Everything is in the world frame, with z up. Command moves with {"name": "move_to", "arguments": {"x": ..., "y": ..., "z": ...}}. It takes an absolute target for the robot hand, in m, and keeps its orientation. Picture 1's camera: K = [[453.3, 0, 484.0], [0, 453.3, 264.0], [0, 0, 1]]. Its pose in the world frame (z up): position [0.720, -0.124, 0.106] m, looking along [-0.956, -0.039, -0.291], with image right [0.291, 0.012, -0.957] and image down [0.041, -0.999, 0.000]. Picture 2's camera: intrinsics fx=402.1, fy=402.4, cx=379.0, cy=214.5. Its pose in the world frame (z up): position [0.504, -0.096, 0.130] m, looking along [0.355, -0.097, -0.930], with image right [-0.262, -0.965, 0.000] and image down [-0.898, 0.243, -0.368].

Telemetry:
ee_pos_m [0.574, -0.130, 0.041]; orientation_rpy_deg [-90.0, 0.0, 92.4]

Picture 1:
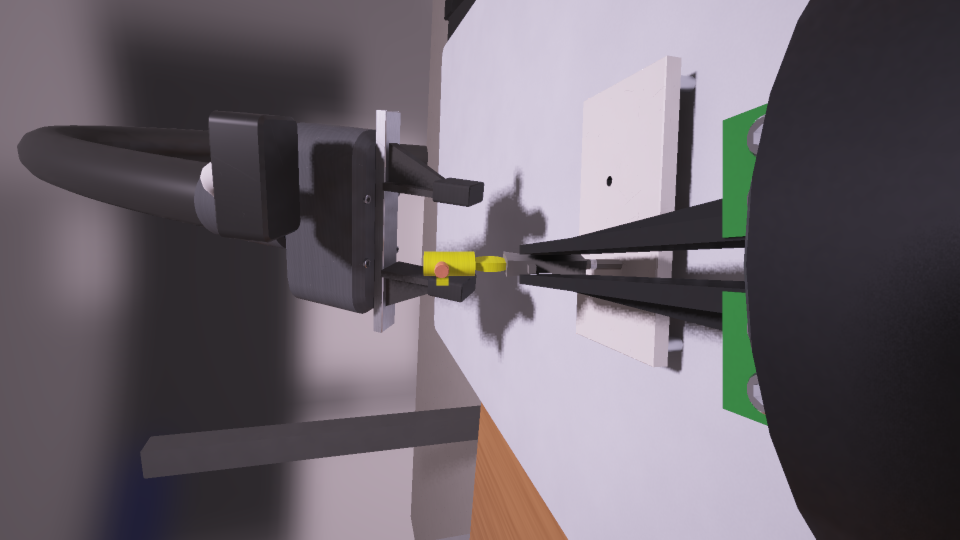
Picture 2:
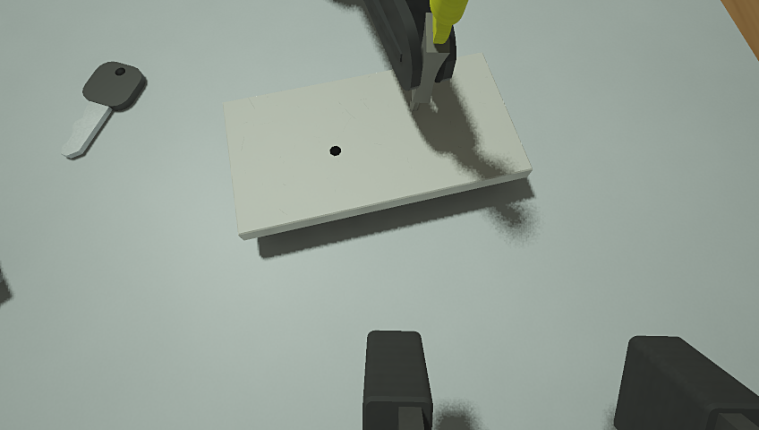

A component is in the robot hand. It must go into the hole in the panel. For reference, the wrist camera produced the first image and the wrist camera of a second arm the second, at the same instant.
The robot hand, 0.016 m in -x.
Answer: {"name": "move_to", "arguments": {"x": 0.558, "y": -0.130, "z": 0.041}}
